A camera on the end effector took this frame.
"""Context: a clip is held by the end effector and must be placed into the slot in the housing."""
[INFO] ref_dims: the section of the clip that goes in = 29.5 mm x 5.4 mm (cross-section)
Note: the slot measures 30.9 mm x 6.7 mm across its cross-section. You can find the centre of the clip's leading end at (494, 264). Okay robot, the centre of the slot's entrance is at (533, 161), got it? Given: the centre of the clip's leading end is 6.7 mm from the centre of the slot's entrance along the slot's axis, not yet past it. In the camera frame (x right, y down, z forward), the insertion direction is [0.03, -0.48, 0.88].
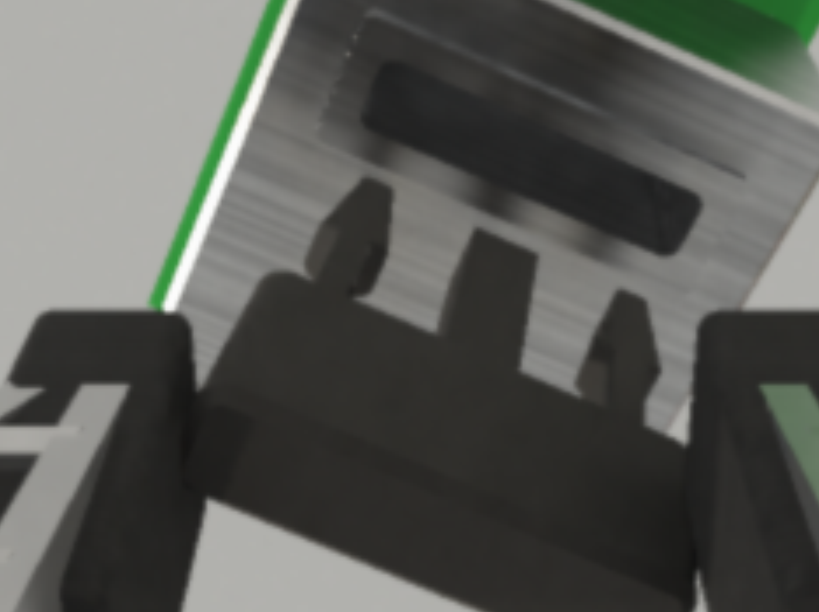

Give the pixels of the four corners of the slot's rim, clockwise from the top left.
(385, 54), (709, 198), (672, 262), (354, 124)
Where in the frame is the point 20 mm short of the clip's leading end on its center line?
(471, 368)
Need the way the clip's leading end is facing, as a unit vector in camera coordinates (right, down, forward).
[0.11, -0.46, 0.88]
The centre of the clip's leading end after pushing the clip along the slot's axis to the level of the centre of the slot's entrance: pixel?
(495, 233)
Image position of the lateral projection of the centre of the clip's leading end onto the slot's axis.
(534, 190)
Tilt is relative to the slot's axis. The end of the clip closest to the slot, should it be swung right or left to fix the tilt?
It should be swung left.
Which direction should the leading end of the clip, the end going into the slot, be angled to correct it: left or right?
left
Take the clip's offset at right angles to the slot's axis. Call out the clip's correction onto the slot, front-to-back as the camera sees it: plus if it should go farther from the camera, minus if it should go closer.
-7 mm
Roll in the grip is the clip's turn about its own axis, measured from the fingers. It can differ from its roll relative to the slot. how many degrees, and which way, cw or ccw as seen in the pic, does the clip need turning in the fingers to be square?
23.0° ccw
